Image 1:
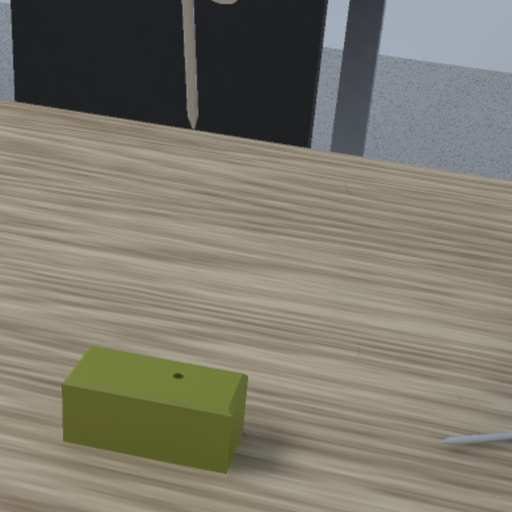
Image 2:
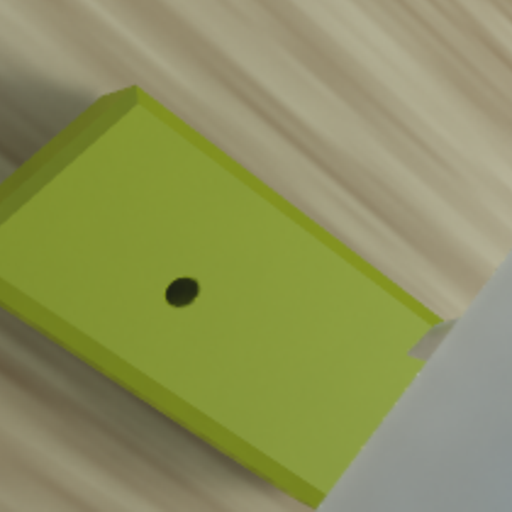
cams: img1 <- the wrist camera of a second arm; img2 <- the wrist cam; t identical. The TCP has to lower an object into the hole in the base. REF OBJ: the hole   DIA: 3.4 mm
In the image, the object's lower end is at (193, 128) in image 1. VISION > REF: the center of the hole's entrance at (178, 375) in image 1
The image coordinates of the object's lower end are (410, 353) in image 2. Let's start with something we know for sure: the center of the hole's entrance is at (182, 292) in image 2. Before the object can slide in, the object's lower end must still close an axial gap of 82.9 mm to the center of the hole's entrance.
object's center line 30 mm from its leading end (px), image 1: (189, 30)
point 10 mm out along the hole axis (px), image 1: (180, 349)
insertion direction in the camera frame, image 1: [-0.08, 0.87, 0.49]
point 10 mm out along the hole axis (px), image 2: (201, 295)
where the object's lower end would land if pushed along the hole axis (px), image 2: (171, 299)
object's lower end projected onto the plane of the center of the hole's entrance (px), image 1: (180, 374)
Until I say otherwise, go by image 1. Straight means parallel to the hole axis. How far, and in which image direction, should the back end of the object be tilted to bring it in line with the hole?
5° to the right
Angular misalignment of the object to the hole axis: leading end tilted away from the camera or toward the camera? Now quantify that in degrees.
away, 15°
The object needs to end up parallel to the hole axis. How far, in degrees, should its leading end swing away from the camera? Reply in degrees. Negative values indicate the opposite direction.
-15
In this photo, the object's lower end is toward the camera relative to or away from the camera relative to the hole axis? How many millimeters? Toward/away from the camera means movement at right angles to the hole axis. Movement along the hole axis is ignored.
away, 1 mm
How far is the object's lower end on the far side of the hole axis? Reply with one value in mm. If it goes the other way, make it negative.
1
